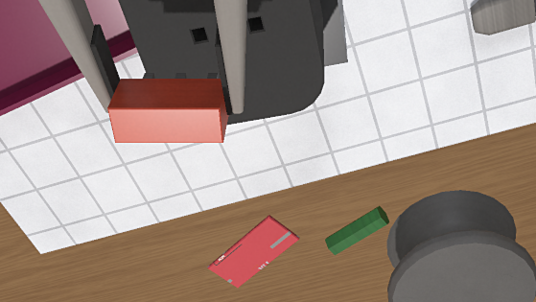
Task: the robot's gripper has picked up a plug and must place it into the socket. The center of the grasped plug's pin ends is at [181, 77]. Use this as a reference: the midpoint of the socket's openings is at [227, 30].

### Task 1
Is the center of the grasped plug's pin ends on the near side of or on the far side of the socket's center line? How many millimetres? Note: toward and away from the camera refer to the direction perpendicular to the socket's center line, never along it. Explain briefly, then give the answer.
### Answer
Leading end at [181, 77], socket at [227, 30]
Gap along the axis ≈ 23.7 mm
Pushed straight in, it lands at [193, 37]
Its miss has a component of 17.5 px to the far side
Scale that way ≈ 3.39 px/mm
Offset = 17.5 / 3.39 = 5.2 mm
=> far side, 5.2 mm
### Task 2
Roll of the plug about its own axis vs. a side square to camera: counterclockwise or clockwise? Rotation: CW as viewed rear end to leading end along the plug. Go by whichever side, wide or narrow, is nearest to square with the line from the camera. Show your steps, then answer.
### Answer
Across its leading end, its midline runs from [145, 77] to [218, 77]
Square to the camera, that would run from [145, 64] to [216, 90]
So it's rolled about 23° counterclockwise
=> counterclockwise
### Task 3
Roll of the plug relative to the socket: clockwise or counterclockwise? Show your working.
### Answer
Across its leading end, its midline runs from [145, 77] to [218, 77]
Matched to the socket, that would run from [147, 83] to [216, 71]
So it's rolled about 11° clockwise
=> clockwise
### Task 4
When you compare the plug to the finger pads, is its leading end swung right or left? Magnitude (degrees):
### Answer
0°
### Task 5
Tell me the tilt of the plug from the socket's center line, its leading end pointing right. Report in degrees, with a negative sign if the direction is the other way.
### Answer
0
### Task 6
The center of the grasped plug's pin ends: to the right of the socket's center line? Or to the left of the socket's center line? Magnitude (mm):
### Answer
left, 8.3 mm
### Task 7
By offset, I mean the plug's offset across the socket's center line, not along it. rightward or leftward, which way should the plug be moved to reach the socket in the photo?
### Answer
rightward
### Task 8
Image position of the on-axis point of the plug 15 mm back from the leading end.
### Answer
[172, 106]
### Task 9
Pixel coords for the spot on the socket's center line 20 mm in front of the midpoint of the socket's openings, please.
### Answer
[220, 62]
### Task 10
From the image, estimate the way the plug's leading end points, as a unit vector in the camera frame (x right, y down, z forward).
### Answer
[0.00, -0.66, 0.75]
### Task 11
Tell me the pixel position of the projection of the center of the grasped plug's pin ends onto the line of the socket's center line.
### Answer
[218, 69]
